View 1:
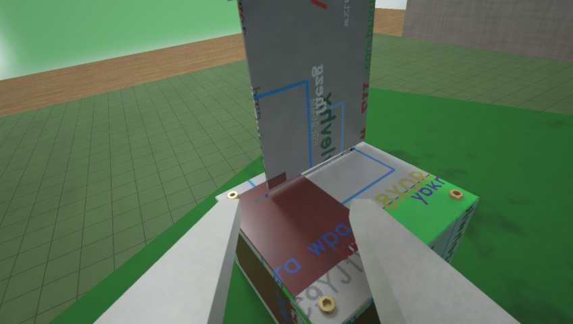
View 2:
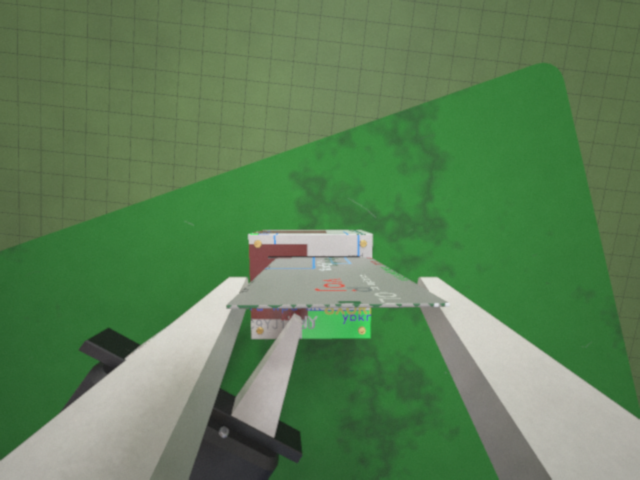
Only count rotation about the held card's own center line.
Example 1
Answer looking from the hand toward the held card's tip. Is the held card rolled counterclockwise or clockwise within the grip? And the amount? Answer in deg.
0°

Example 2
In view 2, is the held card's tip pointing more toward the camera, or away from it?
Away
